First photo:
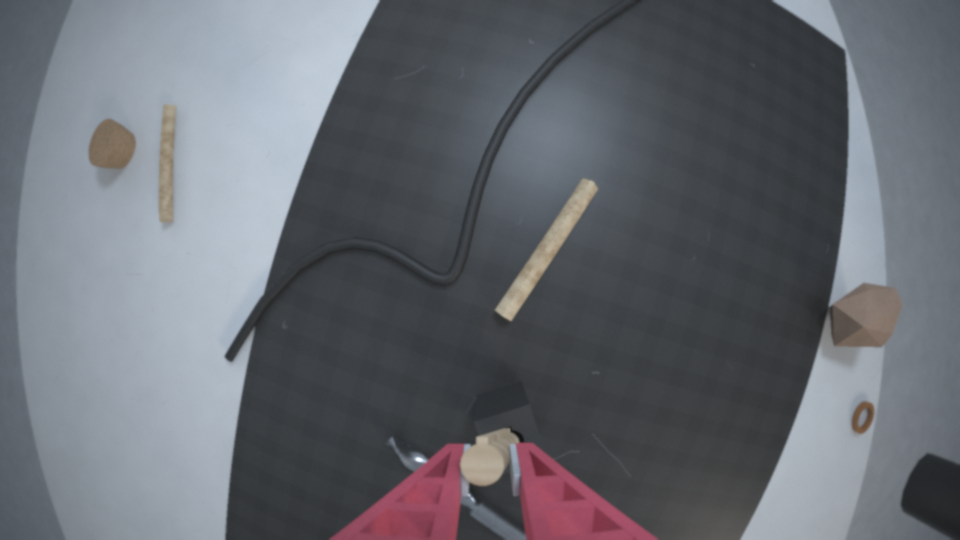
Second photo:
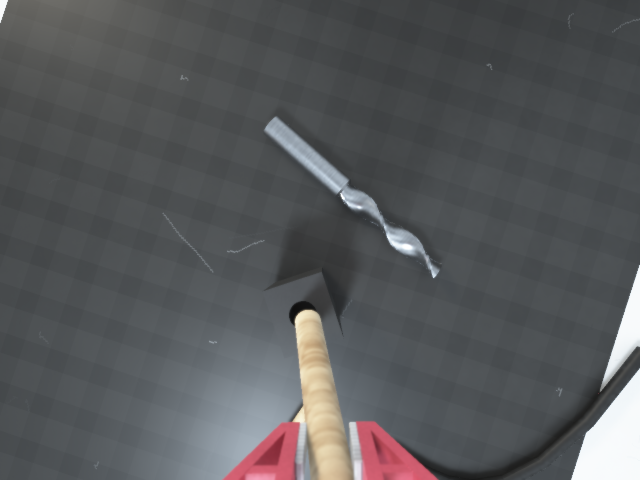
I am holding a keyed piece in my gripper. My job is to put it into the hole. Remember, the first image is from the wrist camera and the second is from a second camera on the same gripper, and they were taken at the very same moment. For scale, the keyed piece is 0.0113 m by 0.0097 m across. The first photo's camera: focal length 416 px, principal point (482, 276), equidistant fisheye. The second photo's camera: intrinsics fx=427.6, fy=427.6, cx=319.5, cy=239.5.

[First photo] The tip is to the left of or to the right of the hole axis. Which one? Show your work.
Tip at (507, 443), hole at (511, 441)
Gap along the axis ≈ 5.4 mm
Pushed straight in, it lands at (506, 438)
Its miss has a component of 4.5 px to the left
Scale that way ≈ 2.36 px/mm
Offset = 4.5 / 2.36 = 1.9 mm
So: left

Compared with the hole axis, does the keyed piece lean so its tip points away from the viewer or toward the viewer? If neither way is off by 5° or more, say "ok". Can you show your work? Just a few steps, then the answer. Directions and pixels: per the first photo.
Tip at (507, 443)
50 mm back along its center line: (495, 453)
If it were straight, that would be at (514, 503)
The difference has a component of 47.8 px toward the viewer
At about 2.89 px/mm, that's 47.8 / 2.89 = 16.5 mm
Its back end leans asin(16.5 / 50) = 19° that way, so its tip points away from the viewer
So: away

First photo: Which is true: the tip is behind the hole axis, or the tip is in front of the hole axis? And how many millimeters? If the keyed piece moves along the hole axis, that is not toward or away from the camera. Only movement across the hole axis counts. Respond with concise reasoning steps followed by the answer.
Tip at (507, 443), hole at (511, 441)
Gap along the axis ≈ 5.4 mm
Pushed straight in, it lands at (506, 438)
Its miss has a component of 3.7 px toward the viewer
Scale that way ≈ 2.13 px/mm
Offset = 3.7 / 2.13 = 1.7 mm
So: in front, 1.7 mm

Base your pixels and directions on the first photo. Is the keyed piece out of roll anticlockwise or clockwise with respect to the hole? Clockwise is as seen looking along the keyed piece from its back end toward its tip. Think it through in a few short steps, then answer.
Across its tip, its midline runs from (507, 456) to (507, 430)
Matched to the hole, that would run from (511, 456) to (503, 430)
So it's rolled about 17° clockwise
So: clockwise

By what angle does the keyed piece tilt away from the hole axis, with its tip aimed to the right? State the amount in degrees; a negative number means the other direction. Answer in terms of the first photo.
4

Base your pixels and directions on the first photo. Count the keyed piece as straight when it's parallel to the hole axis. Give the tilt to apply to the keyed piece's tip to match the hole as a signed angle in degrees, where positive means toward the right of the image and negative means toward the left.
-4°
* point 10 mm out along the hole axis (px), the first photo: (512, 450)
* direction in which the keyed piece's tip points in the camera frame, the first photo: [0.13, 0.33, 0.93]
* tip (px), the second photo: (307, 321)
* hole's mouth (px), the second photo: (303, 315)
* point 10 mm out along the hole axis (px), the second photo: (301, 319)
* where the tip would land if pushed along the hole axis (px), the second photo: (308, 318)

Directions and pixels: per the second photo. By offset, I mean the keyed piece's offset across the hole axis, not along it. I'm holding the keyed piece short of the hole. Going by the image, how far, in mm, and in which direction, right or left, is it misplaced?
2.1 mm, right

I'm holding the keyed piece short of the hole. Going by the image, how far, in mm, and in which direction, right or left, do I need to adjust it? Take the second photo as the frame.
2.1 mm, left
